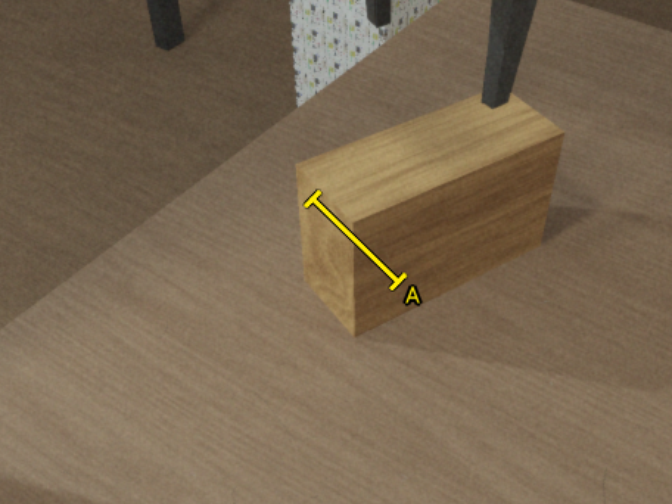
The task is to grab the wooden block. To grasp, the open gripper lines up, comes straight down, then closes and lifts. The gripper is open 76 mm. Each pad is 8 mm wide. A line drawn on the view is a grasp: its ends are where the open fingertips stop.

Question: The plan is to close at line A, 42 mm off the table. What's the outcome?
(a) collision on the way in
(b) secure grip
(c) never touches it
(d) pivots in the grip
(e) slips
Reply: b
